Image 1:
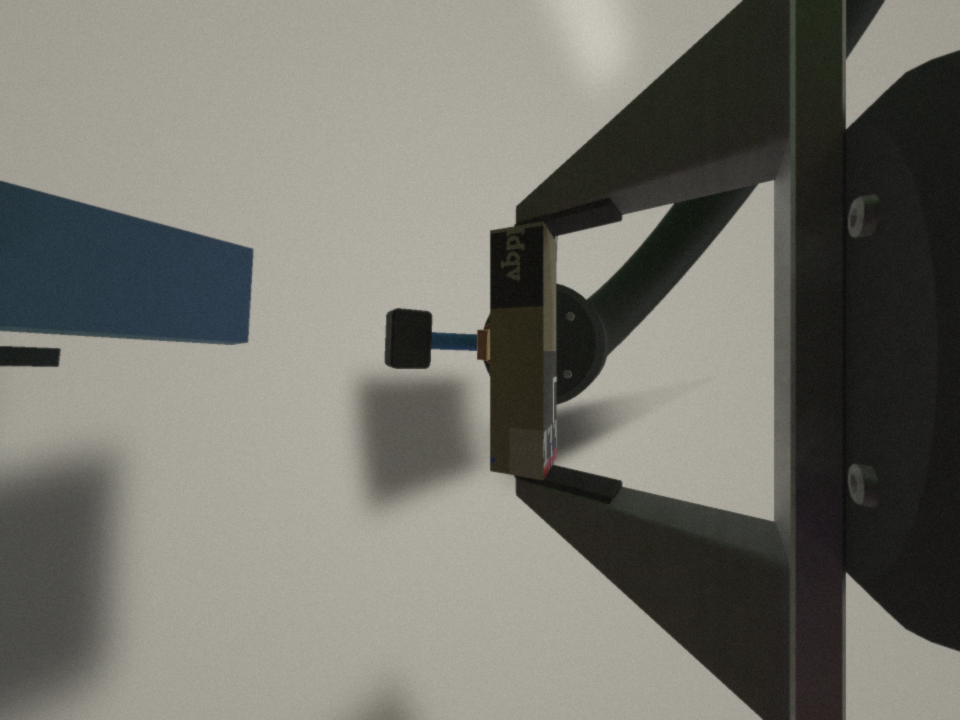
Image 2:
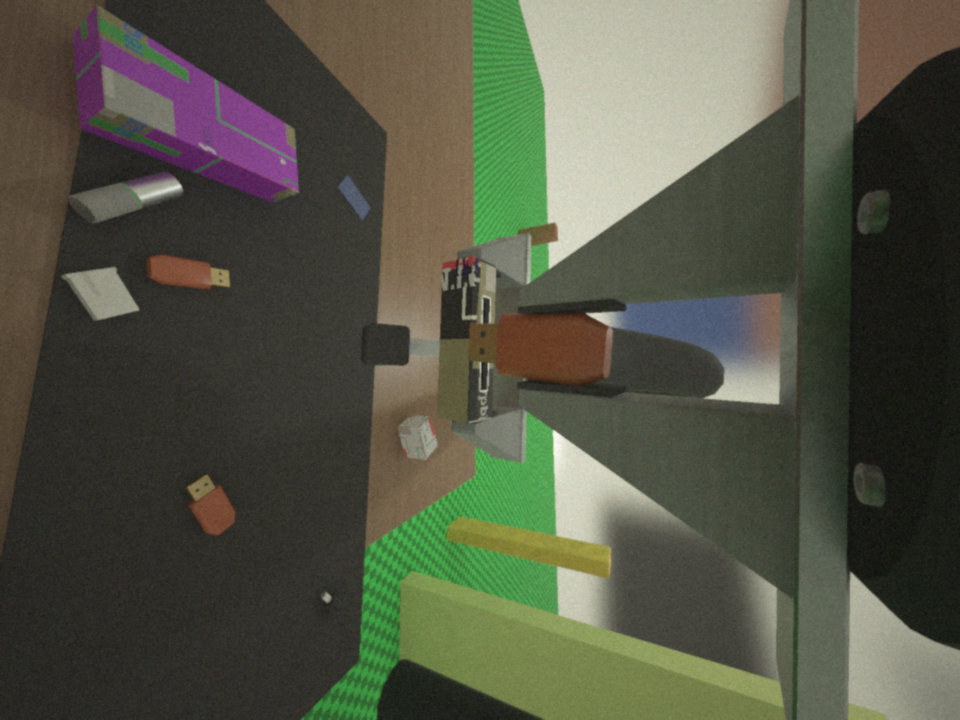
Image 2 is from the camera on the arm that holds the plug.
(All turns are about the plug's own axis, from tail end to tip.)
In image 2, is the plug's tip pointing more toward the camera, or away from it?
away
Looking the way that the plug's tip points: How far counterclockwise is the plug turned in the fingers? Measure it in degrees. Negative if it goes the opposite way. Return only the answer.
0
